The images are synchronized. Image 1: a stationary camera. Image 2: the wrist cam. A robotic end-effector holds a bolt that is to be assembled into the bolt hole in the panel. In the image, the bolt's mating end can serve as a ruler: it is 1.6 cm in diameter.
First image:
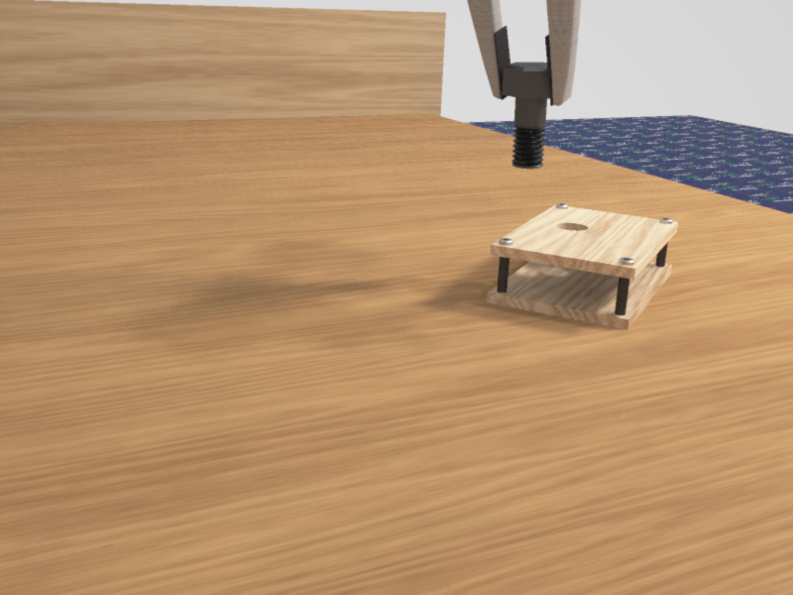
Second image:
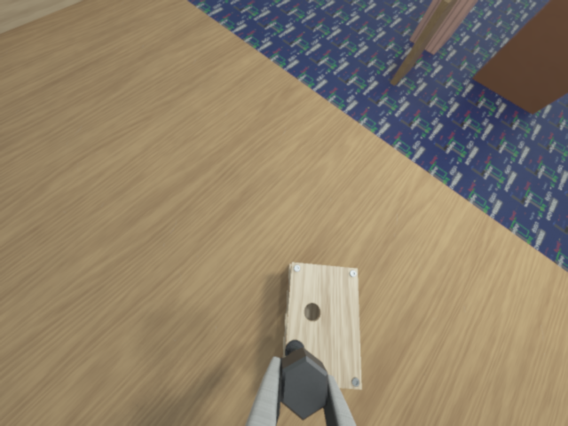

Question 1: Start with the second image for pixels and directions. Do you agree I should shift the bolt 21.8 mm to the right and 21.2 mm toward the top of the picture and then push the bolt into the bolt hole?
Not yet. Tilt the bolt's back end 3° toward the top of the picture, pivoting on its tip. Then make that move, and guide it straight in.
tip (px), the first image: (527, 165)
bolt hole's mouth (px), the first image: (572, 226)
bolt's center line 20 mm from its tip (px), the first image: (529, 125)
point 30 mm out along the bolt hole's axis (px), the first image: (578, 170)
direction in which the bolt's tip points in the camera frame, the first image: [0.00, 0.93, 0.36]
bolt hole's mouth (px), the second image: (312, 312)
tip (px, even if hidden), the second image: (294, 350)
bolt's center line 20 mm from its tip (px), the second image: (298, 362)
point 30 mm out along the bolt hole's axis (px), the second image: (320, 318)
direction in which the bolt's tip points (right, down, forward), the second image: [-0.06, 0.28, 0.96]
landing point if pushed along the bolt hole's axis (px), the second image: (290, 337)
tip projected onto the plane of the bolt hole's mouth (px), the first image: (521, 230)
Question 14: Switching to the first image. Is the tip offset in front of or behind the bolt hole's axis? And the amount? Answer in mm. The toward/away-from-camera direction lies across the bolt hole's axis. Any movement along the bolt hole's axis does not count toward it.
16.4 mm in front
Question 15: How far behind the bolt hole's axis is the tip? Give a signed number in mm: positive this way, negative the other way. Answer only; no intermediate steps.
-16.4
